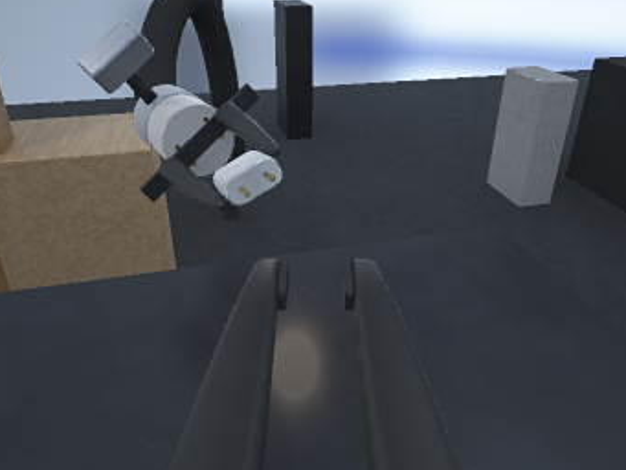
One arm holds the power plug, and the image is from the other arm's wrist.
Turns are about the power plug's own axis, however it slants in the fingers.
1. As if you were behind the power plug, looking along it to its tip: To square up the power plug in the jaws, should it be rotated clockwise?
Yes
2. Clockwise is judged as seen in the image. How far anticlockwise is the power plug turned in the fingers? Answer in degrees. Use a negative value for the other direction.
-14
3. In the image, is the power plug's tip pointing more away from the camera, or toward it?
Toward
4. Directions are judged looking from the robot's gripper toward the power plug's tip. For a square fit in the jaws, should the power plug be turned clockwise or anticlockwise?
Clockwise
